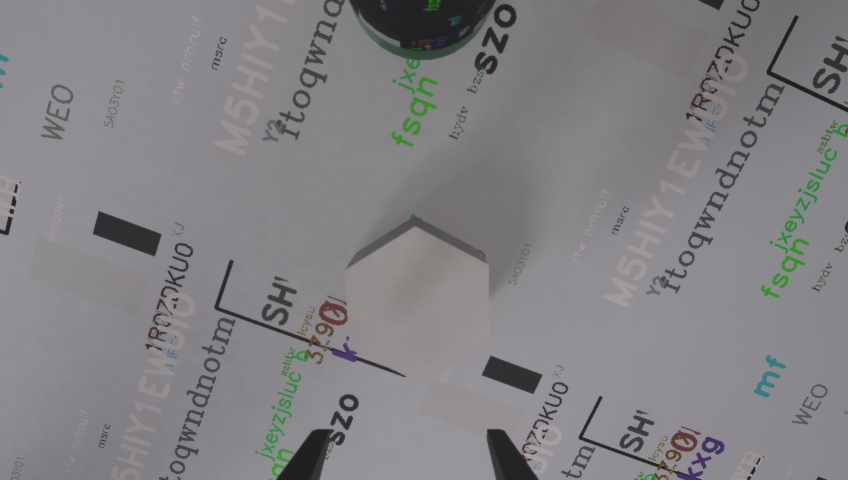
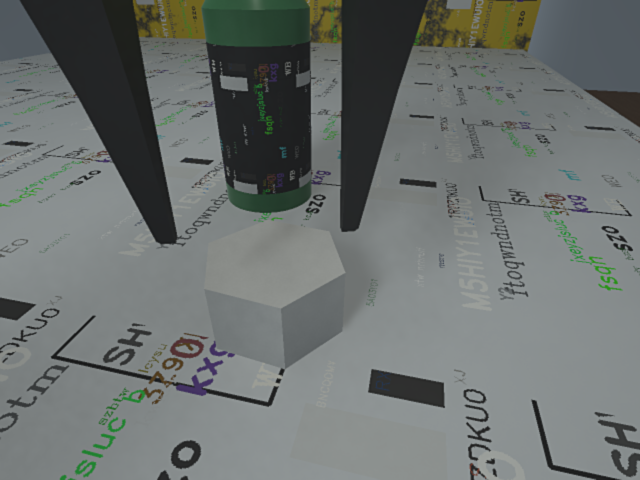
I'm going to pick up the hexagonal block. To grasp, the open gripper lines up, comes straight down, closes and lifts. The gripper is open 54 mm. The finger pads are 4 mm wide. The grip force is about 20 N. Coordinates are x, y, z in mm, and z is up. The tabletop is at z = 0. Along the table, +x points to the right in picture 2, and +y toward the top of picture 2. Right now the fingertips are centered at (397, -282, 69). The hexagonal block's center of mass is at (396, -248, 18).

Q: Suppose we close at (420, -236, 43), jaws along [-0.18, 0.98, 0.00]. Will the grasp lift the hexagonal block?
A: No
